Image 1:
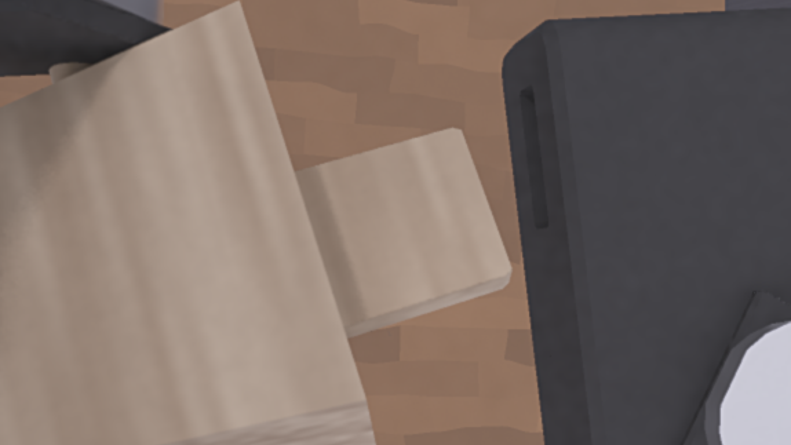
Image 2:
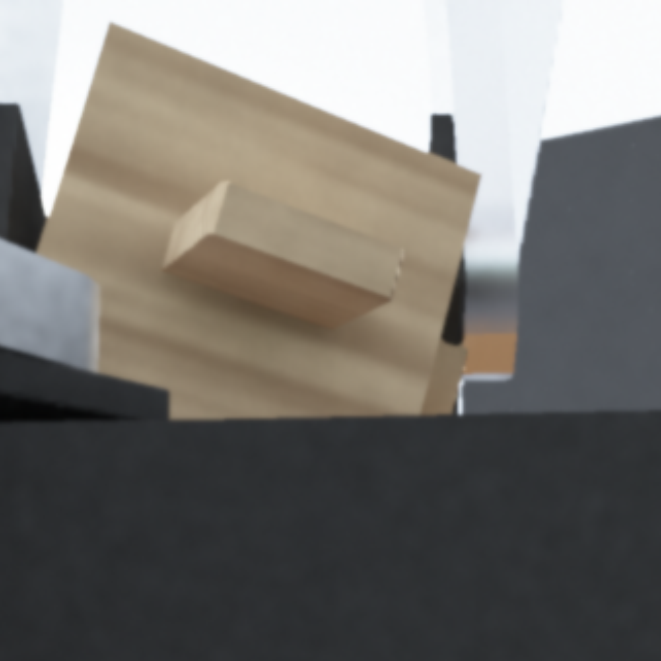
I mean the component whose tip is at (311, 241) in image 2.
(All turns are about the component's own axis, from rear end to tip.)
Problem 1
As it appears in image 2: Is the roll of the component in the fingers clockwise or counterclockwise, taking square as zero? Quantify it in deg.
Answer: 17° clockwise

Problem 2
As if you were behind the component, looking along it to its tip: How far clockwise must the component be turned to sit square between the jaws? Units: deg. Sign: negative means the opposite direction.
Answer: 17

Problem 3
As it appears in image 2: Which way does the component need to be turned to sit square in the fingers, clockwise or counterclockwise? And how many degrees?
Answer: 17° counterclockwise

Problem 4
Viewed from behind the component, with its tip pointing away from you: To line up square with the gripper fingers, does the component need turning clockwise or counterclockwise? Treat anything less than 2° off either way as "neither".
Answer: Clockwise
